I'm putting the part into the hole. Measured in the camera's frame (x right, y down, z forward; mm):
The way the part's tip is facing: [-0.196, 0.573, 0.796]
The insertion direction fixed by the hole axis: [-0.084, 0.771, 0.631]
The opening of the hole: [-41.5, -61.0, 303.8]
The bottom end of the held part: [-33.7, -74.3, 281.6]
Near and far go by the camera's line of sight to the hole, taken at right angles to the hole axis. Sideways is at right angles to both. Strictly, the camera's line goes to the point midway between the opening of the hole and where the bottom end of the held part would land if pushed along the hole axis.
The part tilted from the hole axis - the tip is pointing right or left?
Left
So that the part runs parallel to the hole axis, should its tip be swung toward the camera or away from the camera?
Toward
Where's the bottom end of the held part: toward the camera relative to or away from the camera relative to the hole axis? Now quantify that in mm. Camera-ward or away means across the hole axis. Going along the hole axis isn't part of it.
Toward, 9.3 mm
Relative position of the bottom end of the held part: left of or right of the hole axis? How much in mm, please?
Right, 4.8 mm
